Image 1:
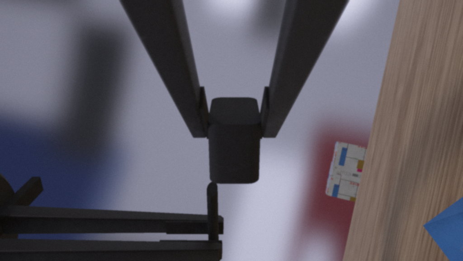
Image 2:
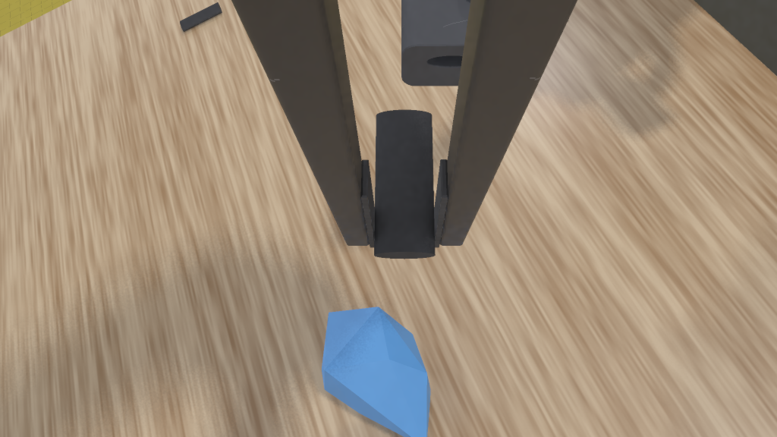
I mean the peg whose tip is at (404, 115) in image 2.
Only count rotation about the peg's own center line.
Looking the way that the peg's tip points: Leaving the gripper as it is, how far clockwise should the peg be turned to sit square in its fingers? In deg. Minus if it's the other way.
0
